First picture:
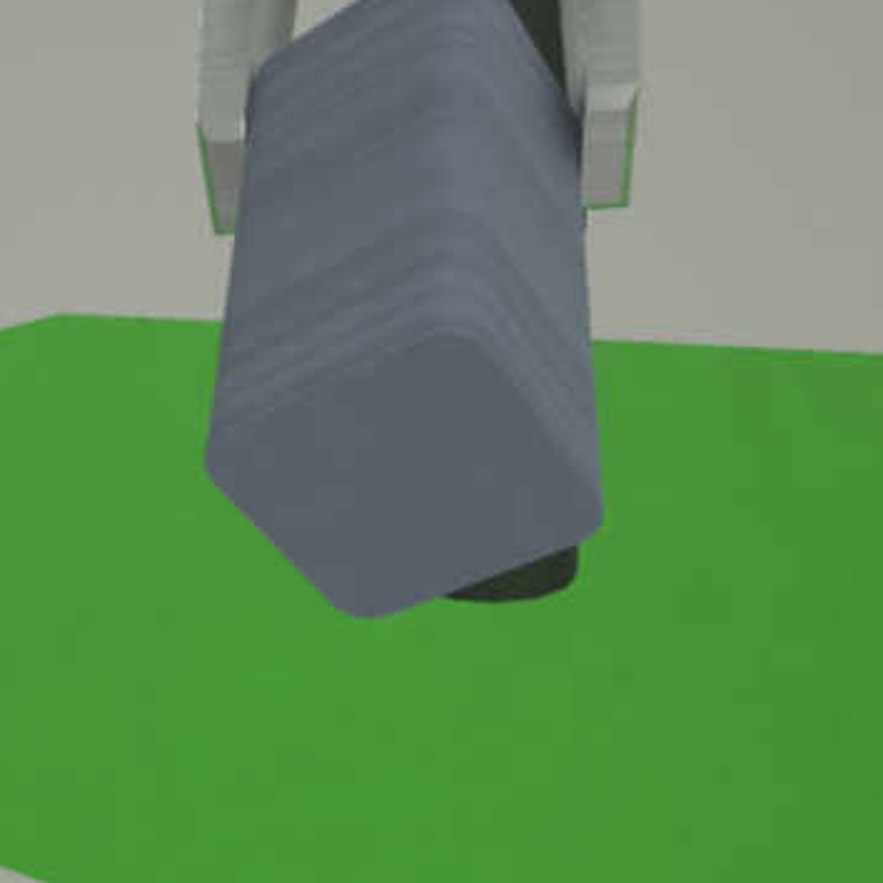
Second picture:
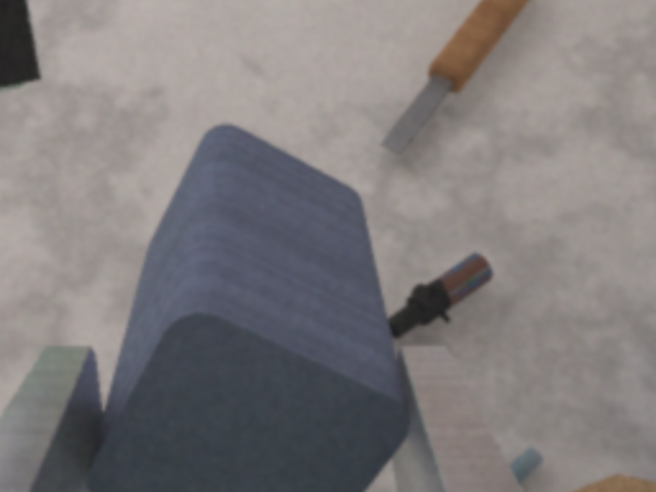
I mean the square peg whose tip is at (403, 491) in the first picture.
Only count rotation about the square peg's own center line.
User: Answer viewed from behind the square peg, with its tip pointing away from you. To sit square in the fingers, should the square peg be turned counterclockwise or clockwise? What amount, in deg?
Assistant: 28.5° counterclockwise

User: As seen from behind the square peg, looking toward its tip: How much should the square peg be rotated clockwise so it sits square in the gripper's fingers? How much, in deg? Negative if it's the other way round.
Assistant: -28.5

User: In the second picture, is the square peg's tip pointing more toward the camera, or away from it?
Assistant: away
